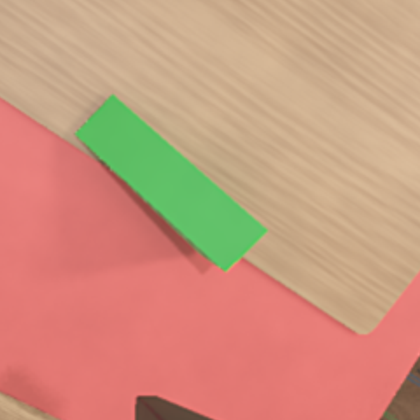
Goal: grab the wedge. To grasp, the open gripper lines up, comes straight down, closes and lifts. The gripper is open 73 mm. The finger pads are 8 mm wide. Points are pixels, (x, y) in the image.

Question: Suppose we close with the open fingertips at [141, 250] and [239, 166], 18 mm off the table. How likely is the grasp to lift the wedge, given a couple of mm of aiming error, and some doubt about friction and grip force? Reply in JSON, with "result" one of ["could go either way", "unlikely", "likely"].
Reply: {"result": "likely"}
